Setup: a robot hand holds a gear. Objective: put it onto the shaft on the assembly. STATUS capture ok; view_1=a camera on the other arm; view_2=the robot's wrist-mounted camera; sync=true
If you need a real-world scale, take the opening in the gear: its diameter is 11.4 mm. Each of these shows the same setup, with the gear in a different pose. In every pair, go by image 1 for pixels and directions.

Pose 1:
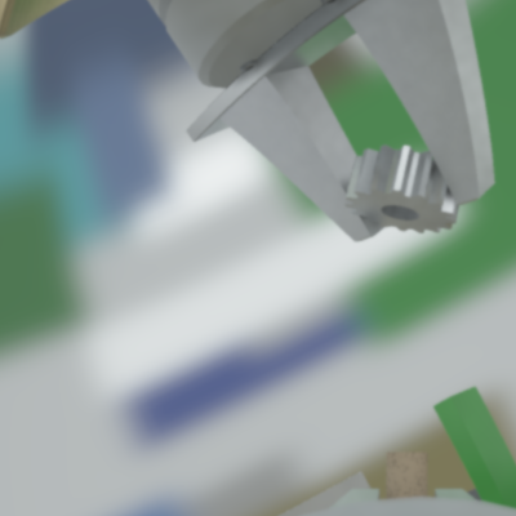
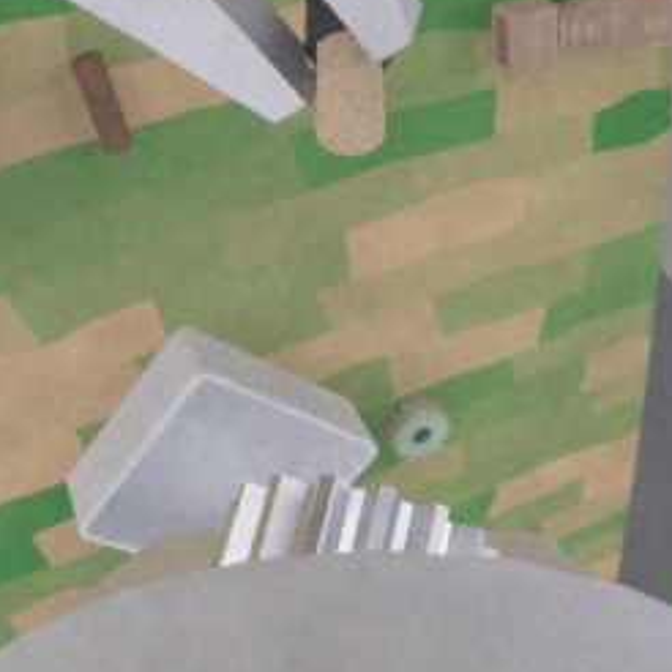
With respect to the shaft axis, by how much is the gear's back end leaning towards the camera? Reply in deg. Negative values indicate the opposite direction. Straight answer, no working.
+8

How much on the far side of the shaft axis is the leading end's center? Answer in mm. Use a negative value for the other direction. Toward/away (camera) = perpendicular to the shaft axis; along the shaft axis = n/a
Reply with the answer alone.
-1

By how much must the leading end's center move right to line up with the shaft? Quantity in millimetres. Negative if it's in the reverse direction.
+2

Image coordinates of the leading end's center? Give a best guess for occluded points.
(400, 213)

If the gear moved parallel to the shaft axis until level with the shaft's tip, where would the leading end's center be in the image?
(400, 452)

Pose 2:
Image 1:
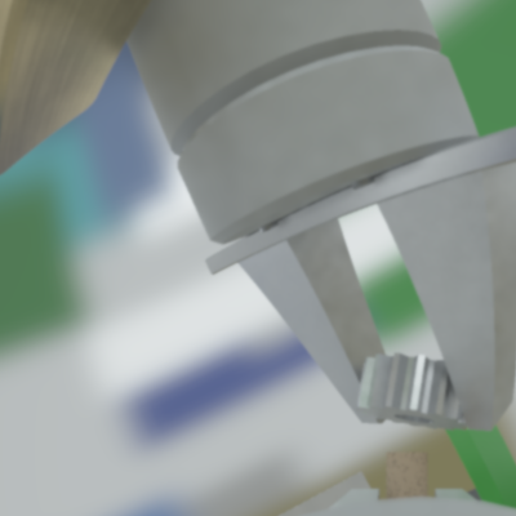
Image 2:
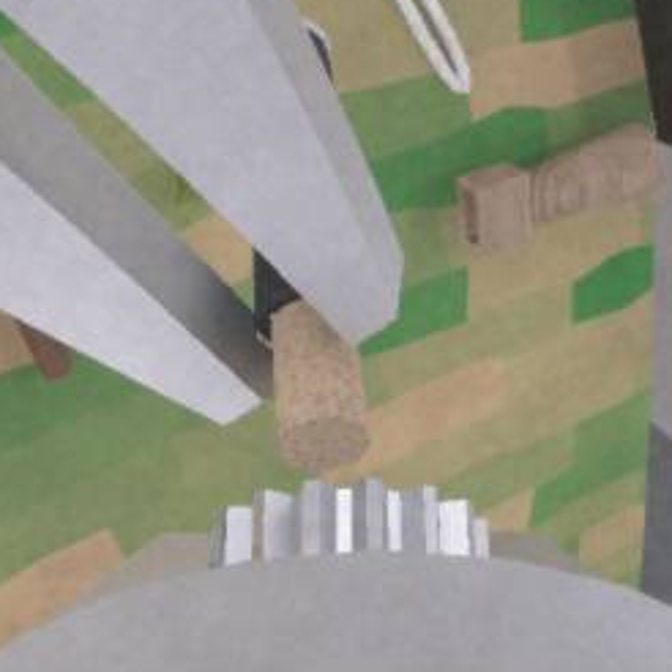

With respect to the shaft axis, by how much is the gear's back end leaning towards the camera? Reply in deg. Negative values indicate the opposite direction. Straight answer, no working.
-4

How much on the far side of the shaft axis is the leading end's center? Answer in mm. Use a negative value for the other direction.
+6

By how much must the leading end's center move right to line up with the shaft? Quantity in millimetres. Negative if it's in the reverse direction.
-2

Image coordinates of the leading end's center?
(414, 418)

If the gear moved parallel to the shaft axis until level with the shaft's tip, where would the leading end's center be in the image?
(414, 452)

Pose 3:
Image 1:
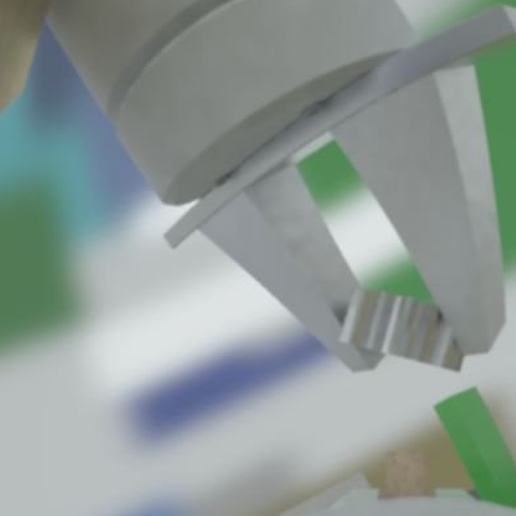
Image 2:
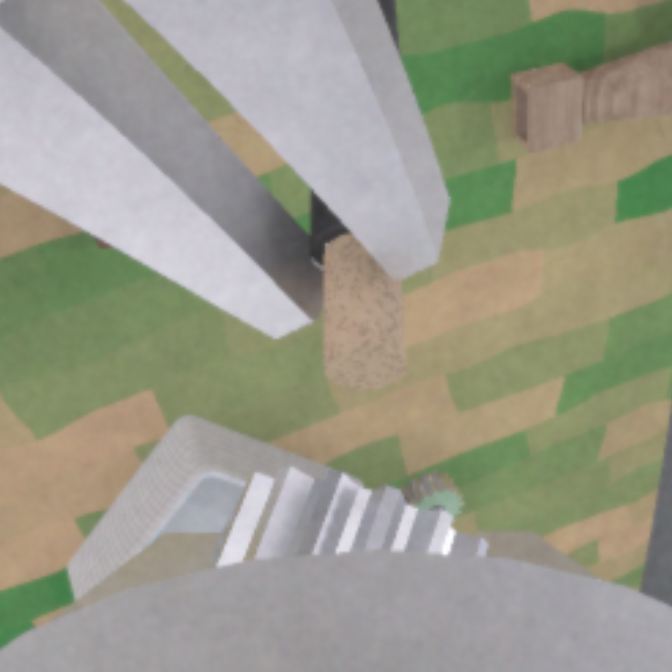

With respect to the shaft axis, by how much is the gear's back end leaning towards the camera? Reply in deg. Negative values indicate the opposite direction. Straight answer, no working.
+12

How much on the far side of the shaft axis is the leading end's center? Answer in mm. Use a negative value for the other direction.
-3

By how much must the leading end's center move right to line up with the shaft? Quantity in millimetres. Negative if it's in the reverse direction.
+2

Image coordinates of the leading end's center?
(399, 356)

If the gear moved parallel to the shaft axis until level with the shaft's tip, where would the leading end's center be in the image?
(399, 452)
